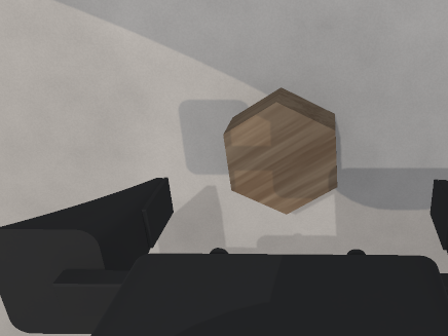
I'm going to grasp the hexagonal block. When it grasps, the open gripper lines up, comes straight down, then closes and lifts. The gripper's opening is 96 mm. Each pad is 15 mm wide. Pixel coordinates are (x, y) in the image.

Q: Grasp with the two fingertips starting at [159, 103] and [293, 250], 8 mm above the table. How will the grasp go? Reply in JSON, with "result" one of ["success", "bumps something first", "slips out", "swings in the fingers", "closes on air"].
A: {"result": "slips out"}
